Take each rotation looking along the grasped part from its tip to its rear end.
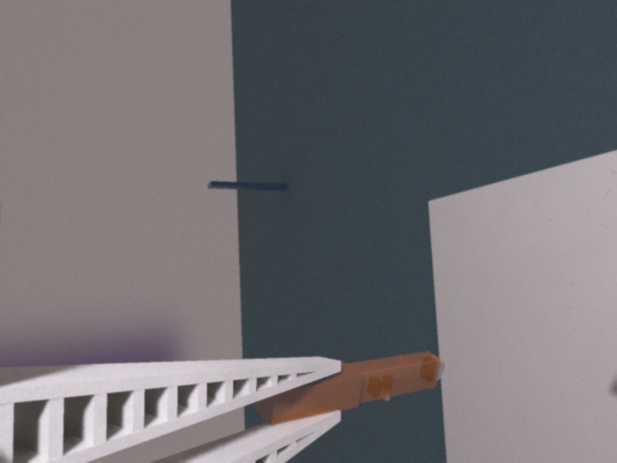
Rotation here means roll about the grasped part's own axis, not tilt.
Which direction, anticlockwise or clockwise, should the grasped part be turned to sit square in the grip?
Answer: clockwise
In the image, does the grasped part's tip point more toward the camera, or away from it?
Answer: away
